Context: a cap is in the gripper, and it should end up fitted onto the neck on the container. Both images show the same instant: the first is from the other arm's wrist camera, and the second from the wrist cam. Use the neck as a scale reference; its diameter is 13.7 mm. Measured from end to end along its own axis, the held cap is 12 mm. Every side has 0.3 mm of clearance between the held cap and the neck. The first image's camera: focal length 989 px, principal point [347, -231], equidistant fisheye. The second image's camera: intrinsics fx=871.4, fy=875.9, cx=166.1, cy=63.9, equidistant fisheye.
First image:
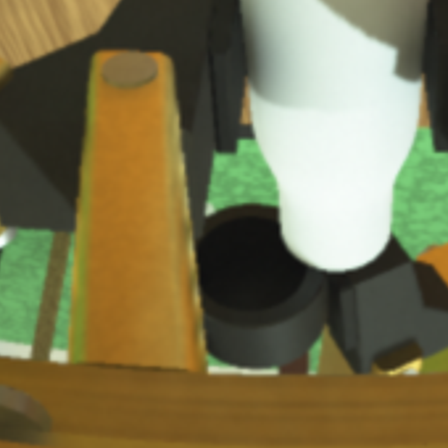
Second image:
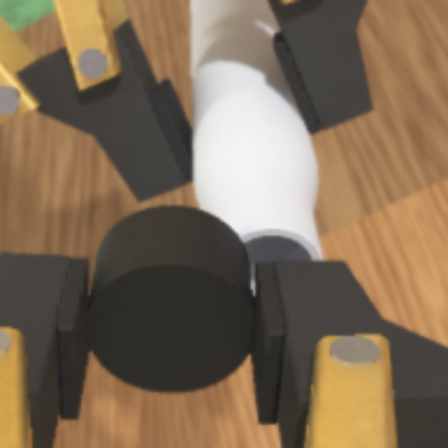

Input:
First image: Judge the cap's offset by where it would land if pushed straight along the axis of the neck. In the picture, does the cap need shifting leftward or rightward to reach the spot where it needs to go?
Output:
It needs shifting rightward.
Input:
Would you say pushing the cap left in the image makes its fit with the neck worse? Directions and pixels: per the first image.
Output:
Yes
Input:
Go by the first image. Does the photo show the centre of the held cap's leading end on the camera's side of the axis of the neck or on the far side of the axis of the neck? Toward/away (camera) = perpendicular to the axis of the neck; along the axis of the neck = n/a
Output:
Camera's side
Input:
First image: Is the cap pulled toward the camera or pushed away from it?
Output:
pulled
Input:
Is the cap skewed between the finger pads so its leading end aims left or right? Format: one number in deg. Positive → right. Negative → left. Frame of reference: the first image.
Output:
0
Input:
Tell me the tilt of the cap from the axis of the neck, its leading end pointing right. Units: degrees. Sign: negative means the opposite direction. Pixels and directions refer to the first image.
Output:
0
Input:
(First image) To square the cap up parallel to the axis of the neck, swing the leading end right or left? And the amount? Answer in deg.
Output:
0°
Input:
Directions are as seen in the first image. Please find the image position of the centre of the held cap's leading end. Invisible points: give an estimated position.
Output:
[250, 262]
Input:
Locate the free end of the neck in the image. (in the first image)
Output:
[336, 226]
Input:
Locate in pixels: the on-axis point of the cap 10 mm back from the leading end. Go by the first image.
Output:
[255, 300]
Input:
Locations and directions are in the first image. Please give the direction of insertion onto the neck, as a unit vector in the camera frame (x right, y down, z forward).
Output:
[0.00, -0.87, -0.50]
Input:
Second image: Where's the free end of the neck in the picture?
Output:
[269, 273]
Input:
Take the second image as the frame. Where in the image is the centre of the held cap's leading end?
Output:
[172, 269]
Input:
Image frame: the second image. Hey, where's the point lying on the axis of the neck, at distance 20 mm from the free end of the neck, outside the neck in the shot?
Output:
[283, 385]
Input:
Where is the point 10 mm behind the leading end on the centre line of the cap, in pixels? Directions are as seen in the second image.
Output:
[171, 321]
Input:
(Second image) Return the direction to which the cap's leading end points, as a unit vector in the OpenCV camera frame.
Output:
[0.02, -0.39, 0.92]
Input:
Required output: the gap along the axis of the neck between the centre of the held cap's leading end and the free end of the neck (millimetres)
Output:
0.1
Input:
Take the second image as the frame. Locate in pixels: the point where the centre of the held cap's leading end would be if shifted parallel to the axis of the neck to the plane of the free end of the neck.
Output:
[172, 268]
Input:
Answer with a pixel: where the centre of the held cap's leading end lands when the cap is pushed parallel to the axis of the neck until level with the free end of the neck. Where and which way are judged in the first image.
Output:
[250, 262]
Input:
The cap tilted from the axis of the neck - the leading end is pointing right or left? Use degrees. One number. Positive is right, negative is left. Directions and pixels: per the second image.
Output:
0
